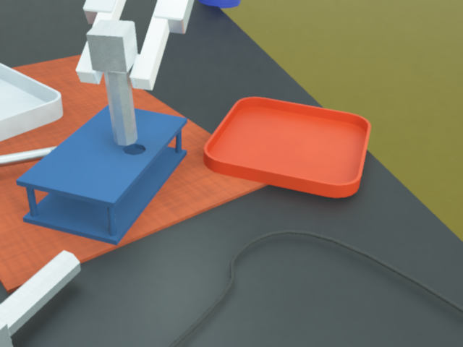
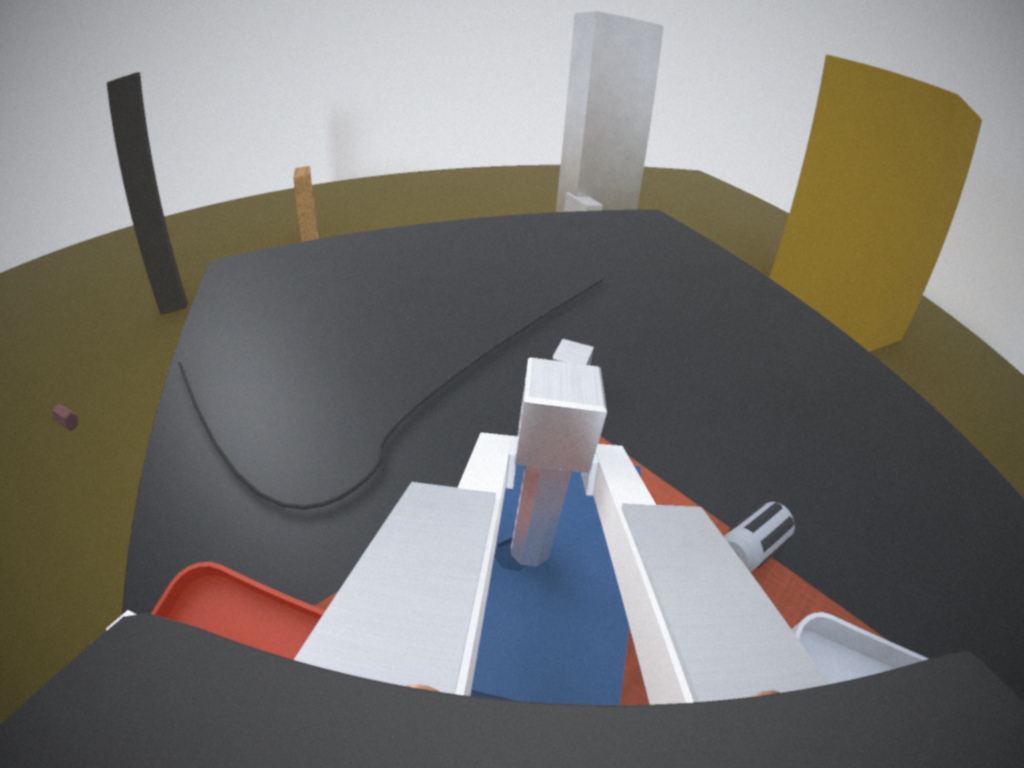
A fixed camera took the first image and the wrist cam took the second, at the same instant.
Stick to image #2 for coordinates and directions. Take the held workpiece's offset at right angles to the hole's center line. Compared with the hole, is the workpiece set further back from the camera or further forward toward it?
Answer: Further forward

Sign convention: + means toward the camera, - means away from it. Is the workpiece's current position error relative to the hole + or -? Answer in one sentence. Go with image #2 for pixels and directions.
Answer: The error is +.

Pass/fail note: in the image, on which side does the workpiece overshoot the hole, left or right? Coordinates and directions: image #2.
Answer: Right

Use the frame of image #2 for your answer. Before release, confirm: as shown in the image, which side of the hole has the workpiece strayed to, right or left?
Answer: Right

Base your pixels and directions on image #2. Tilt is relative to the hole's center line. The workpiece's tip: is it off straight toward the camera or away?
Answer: Toward, by 5°.

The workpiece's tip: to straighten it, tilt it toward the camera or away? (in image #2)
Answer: Away, by 5°.
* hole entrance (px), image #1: (134, 149)
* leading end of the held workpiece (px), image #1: (125, 139)
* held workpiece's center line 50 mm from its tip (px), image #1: (117, 77)
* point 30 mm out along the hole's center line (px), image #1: (132, 112)
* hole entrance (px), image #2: (513, 554)
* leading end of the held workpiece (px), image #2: (529, 550)
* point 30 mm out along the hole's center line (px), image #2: (518, 514)
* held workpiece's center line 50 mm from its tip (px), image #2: (548, 465)
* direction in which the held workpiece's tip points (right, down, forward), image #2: [-0.11, 0.82, 0.56]
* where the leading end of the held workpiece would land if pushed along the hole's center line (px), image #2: (528, 558)
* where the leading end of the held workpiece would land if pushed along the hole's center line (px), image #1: (126, 147)

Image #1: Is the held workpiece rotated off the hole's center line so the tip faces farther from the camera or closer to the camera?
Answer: farther

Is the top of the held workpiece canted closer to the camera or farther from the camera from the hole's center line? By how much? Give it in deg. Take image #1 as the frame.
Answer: closer, 4 degrees
